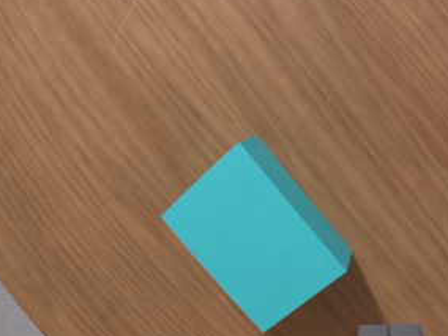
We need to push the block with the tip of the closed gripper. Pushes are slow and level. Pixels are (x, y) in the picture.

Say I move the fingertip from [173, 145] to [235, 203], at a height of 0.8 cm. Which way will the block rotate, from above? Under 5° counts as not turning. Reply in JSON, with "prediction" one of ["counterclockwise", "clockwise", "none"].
{"prediction": "none"}
